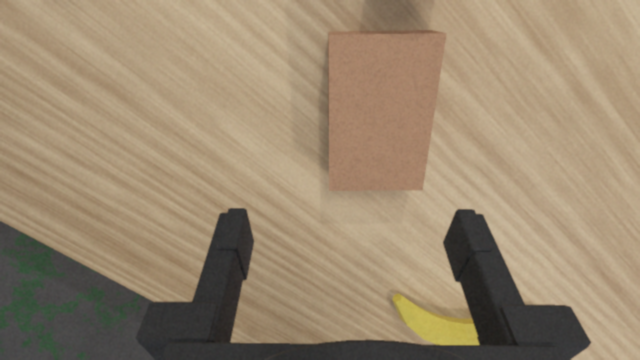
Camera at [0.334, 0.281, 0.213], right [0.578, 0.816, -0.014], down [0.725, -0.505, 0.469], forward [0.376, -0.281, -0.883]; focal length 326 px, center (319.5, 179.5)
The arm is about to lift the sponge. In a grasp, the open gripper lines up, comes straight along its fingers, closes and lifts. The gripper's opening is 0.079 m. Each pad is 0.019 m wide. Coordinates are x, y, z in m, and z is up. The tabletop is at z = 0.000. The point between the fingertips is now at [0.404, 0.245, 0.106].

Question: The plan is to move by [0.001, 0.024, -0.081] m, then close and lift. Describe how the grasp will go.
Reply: It's held firmly, and lifts cleanly.

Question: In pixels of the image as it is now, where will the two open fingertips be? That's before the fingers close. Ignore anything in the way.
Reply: [309, 127] and [441, 127]
